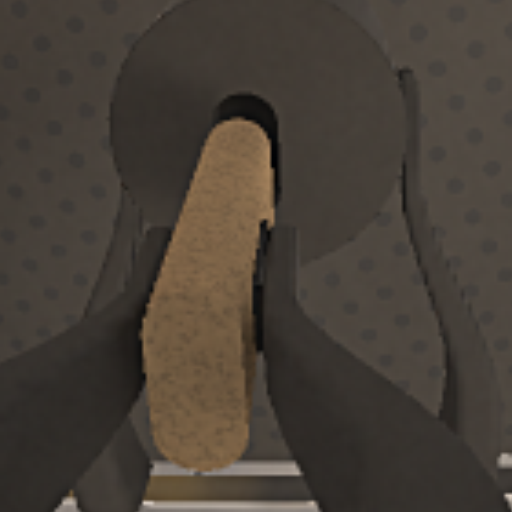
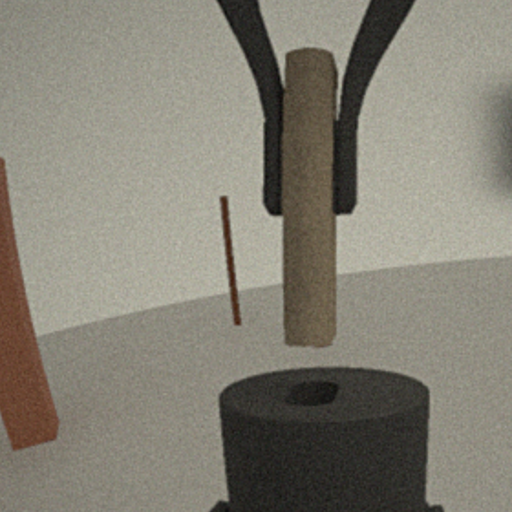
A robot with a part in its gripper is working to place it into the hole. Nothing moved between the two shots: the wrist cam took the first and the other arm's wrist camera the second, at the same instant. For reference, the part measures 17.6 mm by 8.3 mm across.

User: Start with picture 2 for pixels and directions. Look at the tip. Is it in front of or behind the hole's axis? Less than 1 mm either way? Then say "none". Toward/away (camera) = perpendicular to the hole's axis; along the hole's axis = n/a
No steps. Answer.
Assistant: none

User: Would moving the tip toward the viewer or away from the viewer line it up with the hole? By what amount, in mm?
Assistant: away, 0.3 mm

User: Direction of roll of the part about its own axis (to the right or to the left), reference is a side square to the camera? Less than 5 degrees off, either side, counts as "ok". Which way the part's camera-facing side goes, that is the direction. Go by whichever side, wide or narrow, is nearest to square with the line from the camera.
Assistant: left
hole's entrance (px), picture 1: (245, 158)
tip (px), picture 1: (239, 185)
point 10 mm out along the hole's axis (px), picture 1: (240, 182)
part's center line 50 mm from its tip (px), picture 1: (197, 377)
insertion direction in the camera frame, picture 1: [-0.01, -0.23, 0.97]
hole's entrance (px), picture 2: (313, 392)
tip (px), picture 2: (311, 338)
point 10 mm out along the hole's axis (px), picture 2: (311, 340)
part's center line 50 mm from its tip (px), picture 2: (312, 71)
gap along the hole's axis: 10.3 mm
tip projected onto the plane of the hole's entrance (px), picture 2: (312, 393)
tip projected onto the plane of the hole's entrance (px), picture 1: (245, 160)

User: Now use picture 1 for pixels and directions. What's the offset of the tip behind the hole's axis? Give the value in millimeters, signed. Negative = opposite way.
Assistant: 0.3
